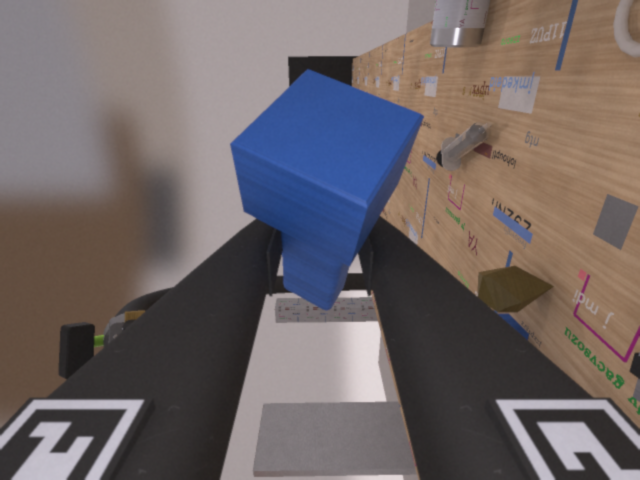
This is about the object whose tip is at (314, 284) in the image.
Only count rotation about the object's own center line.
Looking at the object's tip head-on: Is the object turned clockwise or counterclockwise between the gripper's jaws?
counterclockwise
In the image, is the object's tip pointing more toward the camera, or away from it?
away
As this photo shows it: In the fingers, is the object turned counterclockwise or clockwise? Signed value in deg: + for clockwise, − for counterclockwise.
29.2
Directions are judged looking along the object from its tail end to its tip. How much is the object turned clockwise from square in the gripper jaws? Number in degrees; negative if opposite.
29.2
